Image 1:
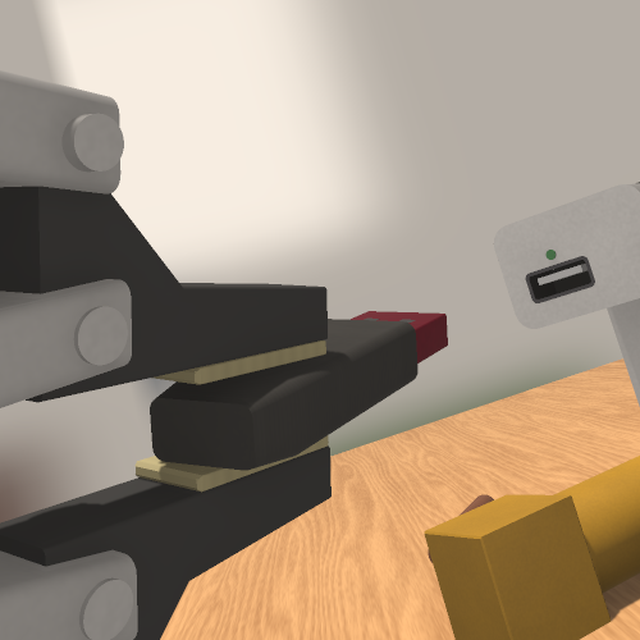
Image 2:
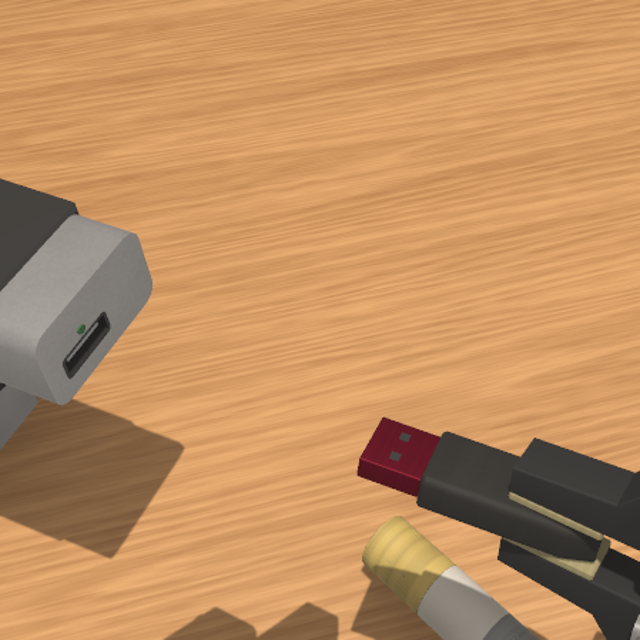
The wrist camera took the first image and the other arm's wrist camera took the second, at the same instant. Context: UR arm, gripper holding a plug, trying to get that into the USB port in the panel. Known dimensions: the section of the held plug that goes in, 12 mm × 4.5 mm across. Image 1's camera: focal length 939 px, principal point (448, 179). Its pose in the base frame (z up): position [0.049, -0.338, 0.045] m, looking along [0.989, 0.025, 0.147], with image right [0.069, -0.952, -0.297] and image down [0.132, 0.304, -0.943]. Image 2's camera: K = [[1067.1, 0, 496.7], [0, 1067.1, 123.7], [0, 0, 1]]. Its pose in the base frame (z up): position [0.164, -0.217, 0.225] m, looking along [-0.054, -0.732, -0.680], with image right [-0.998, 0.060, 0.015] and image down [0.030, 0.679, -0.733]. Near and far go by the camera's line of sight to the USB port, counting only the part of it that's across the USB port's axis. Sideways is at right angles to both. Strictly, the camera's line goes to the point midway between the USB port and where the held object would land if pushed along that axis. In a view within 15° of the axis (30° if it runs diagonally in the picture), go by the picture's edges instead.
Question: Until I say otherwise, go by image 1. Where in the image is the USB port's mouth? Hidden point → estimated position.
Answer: (559, 280)
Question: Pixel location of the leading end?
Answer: (407, 328)
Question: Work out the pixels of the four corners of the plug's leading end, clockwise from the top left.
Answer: (367, 310), (447, 313), (448, 346), (369, 342)
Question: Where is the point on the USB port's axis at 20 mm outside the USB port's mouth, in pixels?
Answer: (520, 291)
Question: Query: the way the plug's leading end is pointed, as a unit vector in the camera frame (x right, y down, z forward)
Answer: [0.38, -0.07, 0.92]
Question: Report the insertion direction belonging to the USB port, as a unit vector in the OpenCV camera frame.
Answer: [0.45, 0.00, 0.89]
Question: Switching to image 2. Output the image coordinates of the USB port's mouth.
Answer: (87, 344)
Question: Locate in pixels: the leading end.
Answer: (369, 445)
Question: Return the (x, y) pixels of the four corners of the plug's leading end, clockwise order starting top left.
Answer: (383, 415), (379, 433), (355, 476), (359, 458)
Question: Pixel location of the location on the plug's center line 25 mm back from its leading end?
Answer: (497, 490)
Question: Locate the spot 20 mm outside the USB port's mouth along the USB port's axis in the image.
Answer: (173, 375)
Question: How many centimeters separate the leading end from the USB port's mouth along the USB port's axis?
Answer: 6.2 cm
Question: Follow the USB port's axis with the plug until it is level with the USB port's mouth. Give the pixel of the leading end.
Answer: (89, 344)
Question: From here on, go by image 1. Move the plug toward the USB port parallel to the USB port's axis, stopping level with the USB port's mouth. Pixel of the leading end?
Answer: (563, 282)
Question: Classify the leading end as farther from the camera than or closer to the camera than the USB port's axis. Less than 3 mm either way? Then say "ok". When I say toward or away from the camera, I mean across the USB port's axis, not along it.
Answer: ok
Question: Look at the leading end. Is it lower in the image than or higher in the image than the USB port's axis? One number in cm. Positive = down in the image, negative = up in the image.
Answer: 0.1
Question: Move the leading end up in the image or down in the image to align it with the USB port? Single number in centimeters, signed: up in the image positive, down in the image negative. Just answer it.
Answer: 0.1
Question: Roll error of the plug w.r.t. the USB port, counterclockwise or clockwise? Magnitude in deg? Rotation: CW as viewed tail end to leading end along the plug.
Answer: clockwise, 18°
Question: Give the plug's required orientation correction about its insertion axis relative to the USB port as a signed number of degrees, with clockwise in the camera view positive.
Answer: -18°
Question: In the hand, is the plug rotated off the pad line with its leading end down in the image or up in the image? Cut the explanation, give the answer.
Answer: up
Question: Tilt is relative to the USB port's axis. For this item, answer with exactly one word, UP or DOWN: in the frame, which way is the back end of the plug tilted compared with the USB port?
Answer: DOWN
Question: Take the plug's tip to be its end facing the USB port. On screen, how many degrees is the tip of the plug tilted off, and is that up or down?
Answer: 5°, up
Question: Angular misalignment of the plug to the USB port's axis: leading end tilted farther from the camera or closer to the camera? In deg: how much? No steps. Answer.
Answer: farther, 3°
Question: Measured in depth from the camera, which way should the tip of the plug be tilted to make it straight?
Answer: Toward the camera
